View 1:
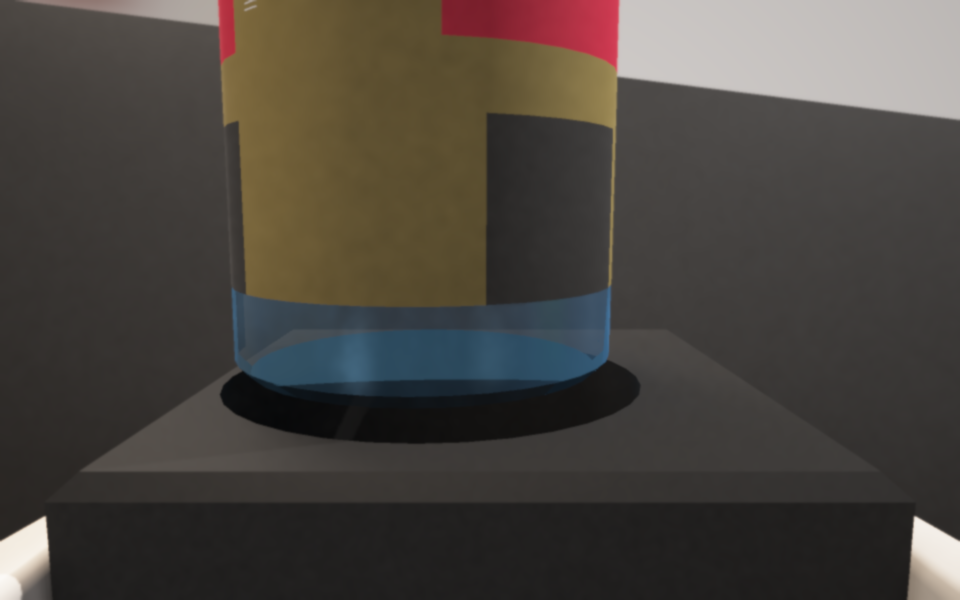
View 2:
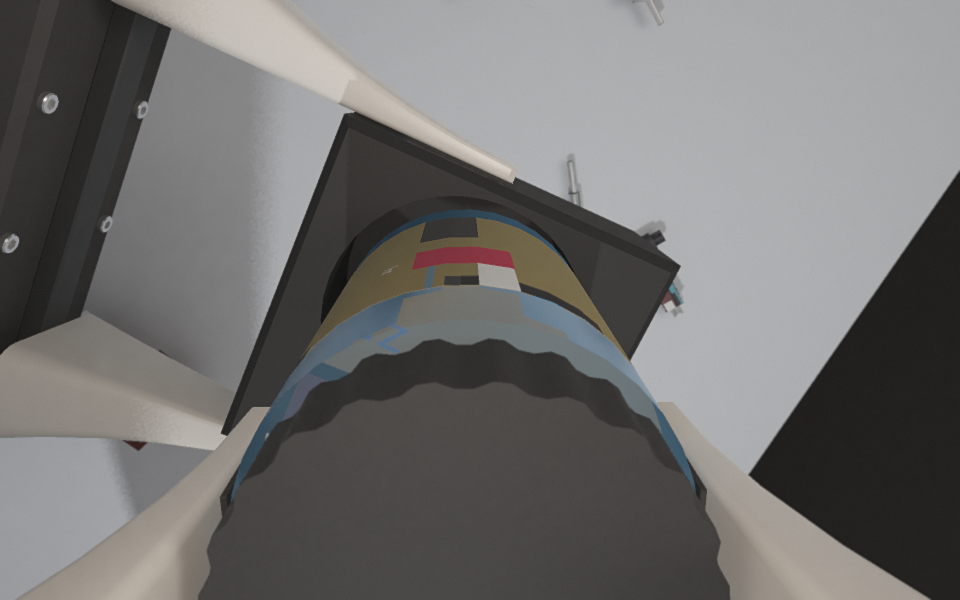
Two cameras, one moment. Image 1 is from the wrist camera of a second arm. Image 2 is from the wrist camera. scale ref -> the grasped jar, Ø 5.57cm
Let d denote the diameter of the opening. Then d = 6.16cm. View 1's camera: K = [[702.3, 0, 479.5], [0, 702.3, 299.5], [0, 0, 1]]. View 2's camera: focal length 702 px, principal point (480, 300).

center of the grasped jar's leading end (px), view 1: (425, 359)
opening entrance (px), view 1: (434, 376)
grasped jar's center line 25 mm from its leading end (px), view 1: (424, 196)
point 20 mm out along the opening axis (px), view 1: (433, 245)
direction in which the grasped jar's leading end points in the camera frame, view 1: [0.00, 0.99, 0.14]
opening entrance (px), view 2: (453, 327)
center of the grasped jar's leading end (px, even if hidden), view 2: (464, 328)
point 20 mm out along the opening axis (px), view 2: (453, 358)
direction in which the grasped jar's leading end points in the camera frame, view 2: [-0.02, -0.27, 0.96]
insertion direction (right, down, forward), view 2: [-0.03, -0.27, 0.96]
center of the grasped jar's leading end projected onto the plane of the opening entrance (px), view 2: (463, 325)
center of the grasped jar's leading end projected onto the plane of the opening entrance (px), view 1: (425, 373)
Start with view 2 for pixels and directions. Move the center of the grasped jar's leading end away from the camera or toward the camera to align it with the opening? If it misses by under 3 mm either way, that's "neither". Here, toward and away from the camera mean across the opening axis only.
neither
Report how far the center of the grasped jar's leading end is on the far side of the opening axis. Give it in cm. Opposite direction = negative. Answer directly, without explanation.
0.0
